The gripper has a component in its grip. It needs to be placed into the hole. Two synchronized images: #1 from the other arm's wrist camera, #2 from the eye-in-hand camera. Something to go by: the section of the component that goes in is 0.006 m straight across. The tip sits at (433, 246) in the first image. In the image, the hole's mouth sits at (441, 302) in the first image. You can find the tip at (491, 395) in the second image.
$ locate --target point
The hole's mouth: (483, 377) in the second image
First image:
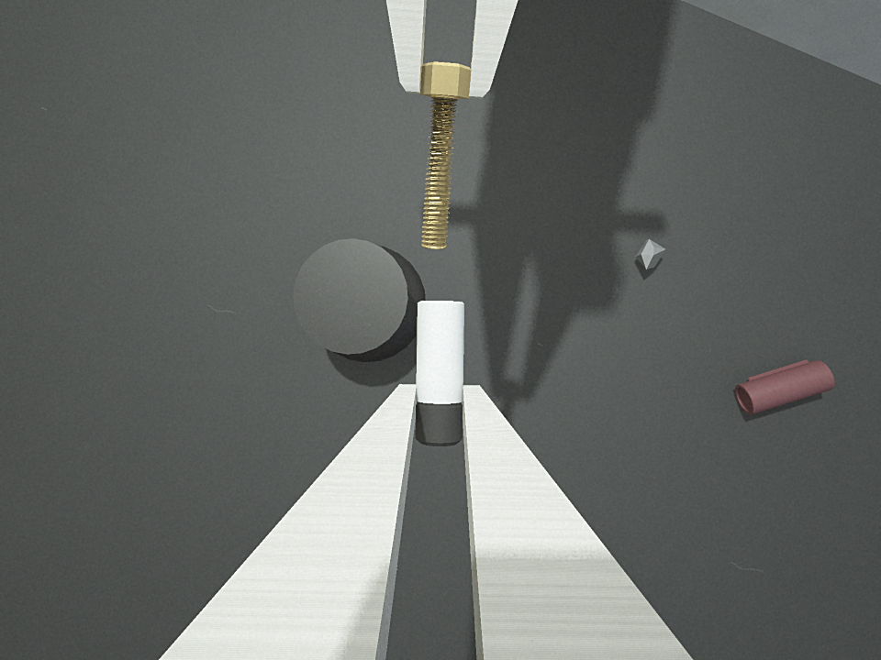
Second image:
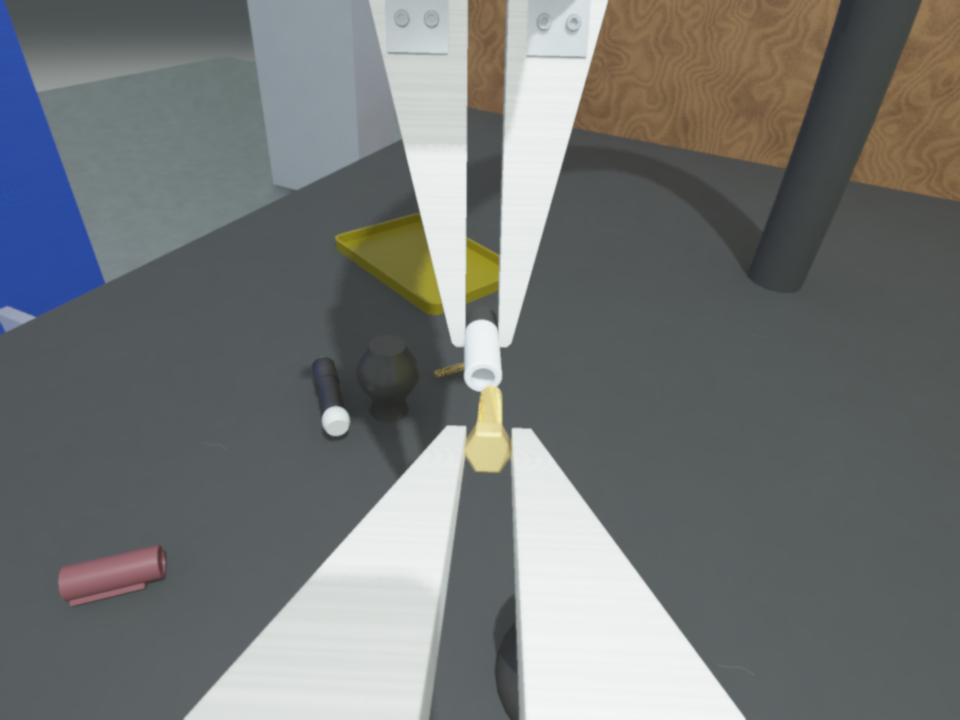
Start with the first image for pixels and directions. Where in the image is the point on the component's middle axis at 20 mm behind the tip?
(440, 156)
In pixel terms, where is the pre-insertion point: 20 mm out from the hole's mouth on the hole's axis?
(442, 218)
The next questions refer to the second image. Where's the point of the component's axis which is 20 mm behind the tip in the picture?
(489, 422)
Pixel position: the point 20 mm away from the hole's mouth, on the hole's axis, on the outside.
(484, 422)
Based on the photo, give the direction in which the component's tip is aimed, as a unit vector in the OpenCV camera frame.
[0.04, -0.27, 0.96]
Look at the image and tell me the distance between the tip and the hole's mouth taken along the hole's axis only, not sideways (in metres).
0.013
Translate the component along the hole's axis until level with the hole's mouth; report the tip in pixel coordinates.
(489, 368)
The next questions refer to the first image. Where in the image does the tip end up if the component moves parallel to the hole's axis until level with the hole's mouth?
(433, 301)
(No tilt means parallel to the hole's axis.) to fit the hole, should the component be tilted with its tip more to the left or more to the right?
right
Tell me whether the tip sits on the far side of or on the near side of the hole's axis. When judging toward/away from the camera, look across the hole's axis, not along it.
near side
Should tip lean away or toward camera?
toward
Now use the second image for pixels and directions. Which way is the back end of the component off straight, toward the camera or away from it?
Toward the camera, by 20°.
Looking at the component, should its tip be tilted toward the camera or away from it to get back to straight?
toward
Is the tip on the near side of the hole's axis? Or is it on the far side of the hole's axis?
near side
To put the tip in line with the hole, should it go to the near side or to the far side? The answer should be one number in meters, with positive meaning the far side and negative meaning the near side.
0.003
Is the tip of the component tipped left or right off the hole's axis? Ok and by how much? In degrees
2° right
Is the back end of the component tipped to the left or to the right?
left
